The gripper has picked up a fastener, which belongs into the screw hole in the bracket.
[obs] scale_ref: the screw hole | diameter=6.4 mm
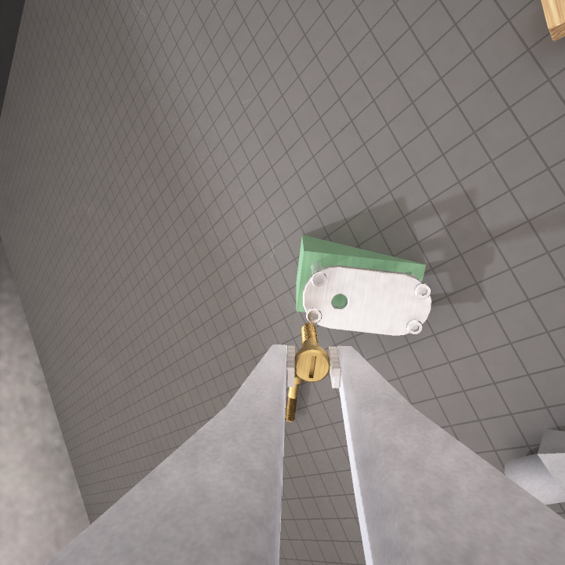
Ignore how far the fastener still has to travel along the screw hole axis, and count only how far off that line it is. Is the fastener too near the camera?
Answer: No

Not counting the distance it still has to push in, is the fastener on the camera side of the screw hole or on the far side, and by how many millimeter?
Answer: On the far side, 6.8 mm.

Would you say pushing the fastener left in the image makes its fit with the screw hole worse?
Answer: Yes

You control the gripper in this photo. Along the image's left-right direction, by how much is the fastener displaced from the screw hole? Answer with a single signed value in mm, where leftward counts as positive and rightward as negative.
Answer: +14.4 mm
